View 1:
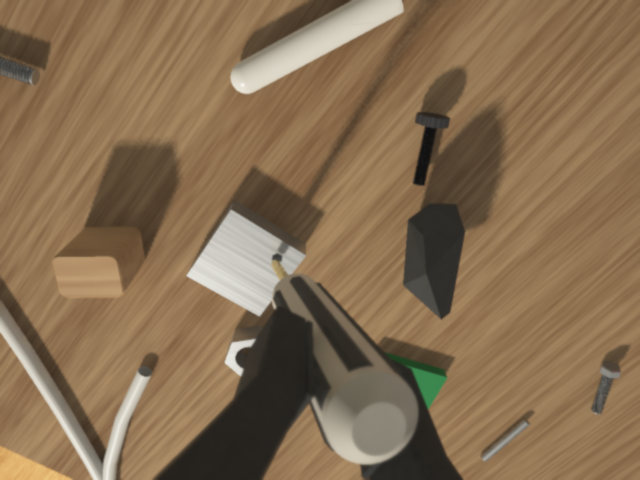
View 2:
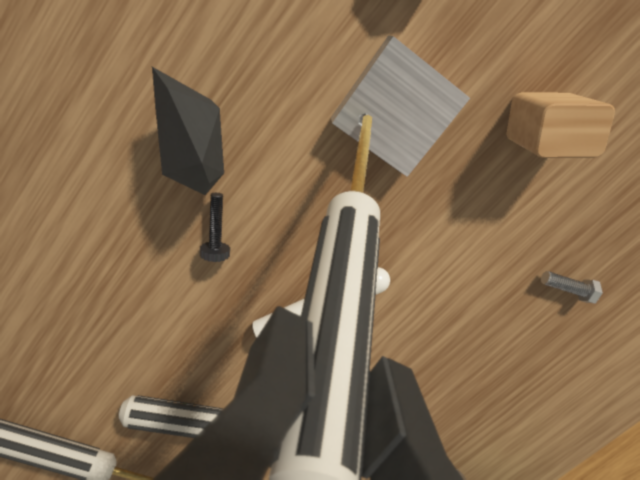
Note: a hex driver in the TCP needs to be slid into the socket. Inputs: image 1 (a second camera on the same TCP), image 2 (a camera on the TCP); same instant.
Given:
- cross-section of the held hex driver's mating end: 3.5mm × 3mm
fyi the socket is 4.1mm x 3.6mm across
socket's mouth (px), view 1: (277, 258)
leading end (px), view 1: (275, 263)
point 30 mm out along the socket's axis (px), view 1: (272, 298)
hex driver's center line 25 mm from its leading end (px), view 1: (283, 277)
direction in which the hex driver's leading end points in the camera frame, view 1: [-0.20, -0.13, 0.97]
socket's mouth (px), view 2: (364, 120)
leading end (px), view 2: (367, 118)
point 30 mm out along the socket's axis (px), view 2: (376, 139)
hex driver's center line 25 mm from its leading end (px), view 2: (361, 157)
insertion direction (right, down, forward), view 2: [-0.03, -0.42, 0.91]
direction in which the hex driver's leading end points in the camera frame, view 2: [0.14, -0.65, 0.74]
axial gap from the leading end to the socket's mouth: 2.9 mm
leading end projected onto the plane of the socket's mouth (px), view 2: (366, 117)
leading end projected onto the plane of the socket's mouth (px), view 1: (275, 260)
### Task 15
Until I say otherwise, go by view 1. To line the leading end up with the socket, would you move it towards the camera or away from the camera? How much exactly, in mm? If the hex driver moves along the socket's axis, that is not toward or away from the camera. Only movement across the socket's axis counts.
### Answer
1.0 mm towards
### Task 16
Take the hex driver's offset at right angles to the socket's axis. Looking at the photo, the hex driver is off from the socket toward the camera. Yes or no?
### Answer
No
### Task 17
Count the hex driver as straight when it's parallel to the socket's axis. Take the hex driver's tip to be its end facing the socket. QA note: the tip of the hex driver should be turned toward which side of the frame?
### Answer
Right
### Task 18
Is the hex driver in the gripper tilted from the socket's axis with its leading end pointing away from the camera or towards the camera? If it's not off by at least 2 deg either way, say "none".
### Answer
away
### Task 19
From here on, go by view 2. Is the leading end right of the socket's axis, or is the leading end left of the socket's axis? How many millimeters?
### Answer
0.6 mm right
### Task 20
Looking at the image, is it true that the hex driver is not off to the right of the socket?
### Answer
No
